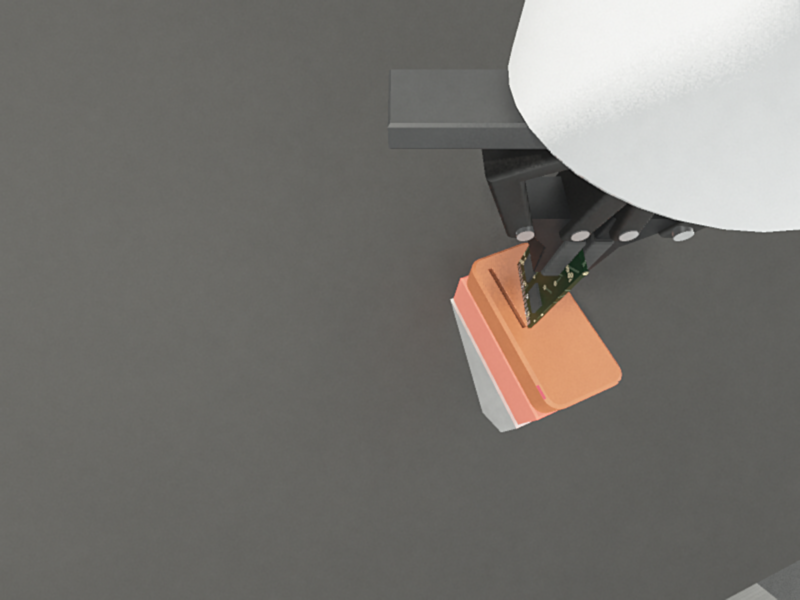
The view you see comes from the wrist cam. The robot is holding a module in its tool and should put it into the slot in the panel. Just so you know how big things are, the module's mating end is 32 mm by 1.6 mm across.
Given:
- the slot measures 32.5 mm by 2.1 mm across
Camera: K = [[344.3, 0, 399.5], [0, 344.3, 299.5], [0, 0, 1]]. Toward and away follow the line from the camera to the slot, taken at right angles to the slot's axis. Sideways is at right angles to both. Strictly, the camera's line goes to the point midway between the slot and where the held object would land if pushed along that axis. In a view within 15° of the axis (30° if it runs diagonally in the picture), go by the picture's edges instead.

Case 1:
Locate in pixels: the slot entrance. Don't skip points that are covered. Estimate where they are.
[506, 296]

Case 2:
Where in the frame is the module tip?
[523, 295]

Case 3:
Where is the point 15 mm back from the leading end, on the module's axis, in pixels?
[535, 279]

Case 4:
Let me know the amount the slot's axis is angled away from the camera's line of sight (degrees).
30

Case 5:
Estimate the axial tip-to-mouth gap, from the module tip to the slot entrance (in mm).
4.9

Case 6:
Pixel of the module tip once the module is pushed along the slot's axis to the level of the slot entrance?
[520, 299]

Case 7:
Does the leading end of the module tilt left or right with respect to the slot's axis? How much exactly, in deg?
0°

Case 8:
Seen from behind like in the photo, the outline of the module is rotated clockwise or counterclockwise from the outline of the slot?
clockwise

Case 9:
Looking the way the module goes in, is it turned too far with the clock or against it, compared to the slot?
With it
